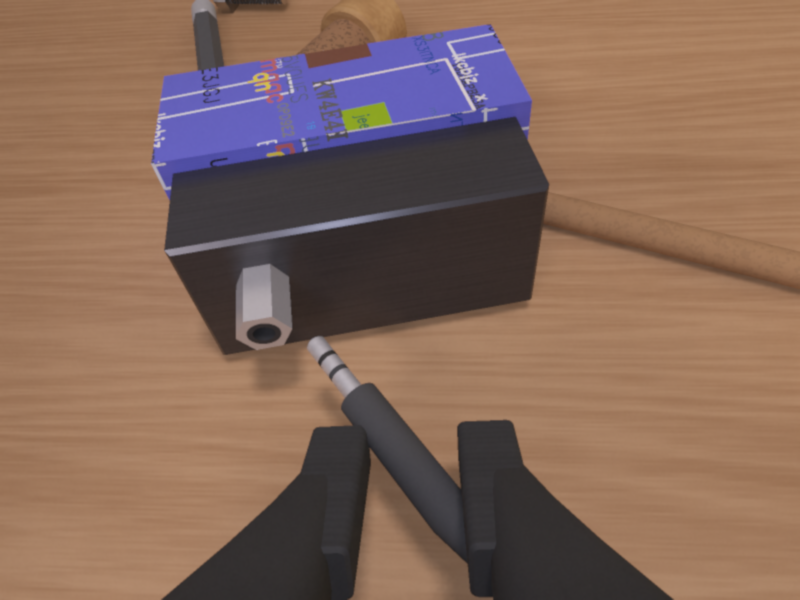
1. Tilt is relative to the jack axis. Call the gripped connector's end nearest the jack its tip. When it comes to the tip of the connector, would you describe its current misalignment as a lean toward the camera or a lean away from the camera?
Away
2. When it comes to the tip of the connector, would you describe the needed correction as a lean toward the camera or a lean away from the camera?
Toward
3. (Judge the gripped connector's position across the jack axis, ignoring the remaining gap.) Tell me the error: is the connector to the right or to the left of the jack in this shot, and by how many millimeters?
To the right, 8 millimeters
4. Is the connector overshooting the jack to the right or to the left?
right
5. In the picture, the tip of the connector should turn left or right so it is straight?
right
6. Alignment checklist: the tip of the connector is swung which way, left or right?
left
